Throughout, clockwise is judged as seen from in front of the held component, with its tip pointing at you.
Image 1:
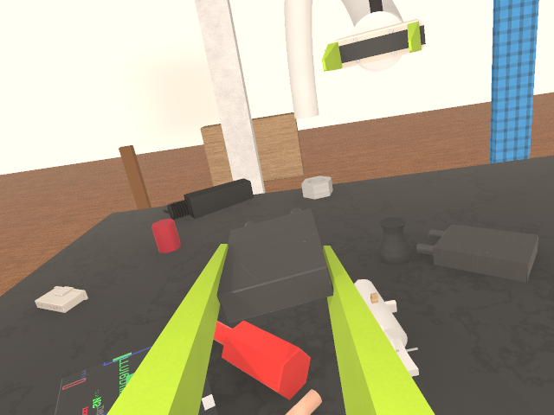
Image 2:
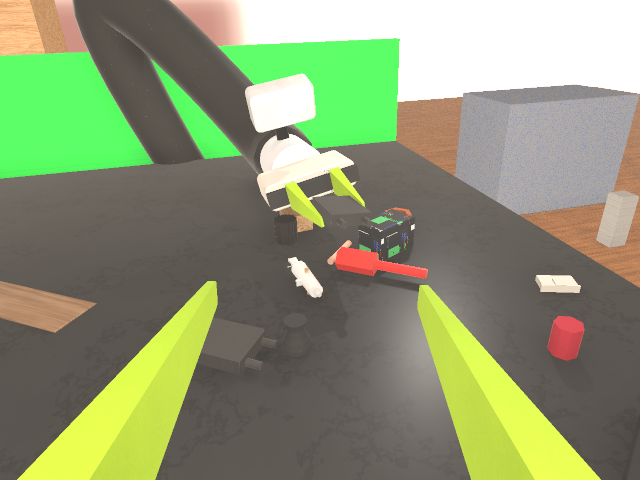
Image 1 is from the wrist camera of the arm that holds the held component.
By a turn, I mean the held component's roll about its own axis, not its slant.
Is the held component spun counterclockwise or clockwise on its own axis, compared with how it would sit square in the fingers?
Clockwise

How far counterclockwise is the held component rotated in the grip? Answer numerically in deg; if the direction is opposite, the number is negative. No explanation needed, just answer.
-18
